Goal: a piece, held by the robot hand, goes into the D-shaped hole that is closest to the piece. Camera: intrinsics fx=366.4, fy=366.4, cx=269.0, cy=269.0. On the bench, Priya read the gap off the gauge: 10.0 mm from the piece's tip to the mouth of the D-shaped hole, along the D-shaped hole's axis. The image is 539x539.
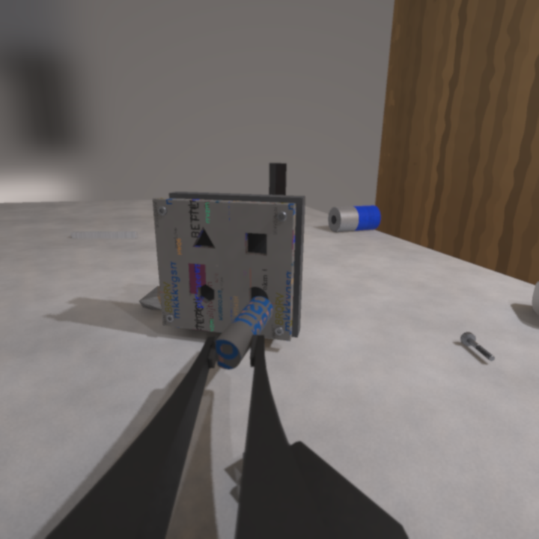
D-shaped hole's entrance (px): [256, 298]
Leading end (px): [260, 308]
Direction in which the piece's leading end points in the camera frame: [0.29, -0.31, 0.91]
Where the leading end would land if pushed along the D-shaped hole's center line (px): [265, 300]
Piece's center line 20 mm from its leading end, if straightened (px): [248, 327]
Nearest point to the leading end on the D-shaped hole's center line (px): [250, 306]
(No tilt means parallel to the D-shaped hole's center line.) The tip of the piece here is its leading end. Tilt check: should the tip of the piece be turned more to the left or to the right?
left
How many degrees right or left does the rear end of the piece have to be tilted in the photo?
3° right.
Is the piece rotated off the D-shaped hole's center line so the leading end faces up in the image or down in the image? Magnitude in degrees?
2 degrees up
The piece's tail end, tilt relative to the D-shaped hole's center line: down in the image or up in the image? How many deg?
2 degrees down
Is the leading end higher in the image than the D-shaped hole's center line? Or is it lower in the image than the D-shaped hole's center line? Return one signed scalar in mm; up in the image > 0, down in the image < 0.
-0.6
